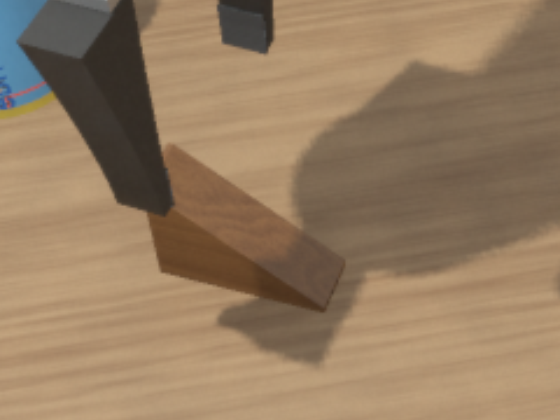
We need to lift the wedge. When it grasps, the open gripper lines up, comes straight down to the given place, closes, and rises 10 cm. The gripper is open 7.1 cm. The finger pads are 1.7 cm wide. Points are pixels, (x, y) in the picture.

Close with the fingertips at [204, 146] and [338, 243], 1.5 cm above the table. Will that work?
No
